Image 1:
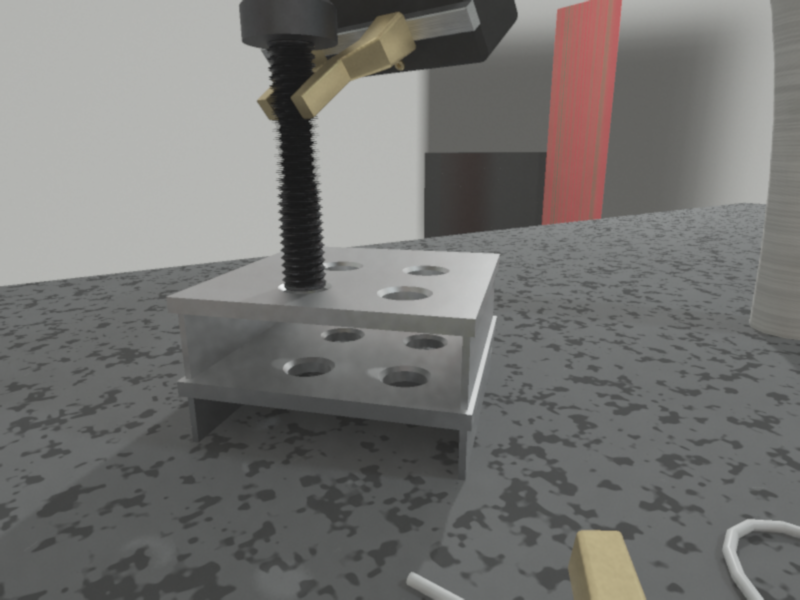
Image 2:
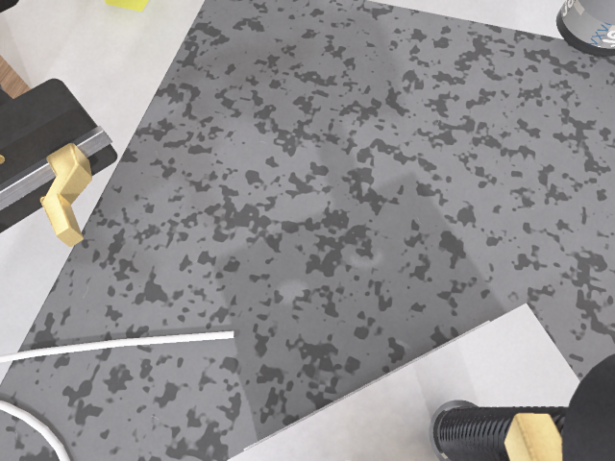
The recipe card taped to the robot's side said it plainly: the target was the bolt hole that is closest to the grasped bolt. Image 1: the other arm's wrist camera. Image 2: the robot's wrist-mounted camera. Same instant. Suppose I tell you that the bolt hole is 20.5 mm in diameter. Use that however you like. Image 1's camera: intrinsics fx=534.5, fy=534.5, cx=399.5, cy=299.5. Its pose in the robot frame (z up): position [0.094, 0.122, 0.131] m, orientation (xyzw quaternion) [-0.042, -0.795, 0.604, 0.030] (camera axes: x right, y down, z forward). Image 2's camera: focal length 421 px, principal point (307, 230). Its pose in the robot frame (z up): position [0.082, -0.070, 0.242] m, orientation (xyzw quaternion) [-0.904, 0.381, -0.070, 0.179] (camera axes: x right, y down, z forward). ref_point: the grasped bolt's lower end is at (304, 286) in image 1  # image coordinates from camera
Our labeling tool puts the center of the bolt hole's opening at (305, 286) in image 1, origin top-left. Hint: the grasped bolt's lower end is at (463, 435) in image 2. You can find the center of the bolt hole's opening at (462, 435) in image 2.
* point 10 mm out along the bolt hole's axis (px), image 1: (304, 265)
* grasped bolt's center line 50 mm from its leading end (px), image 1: (298, 173)
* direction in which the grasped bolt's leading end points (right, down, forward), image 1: [0.01, 0.96, 0.28]
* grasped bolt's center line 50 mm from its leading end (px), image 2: (528, 448)
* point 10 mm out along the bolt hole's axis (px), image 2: (472, 438)
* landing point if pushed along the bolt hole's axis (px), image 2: (463, 435)
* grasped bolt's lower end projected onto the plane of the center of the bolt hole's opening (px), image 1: (304, 286)
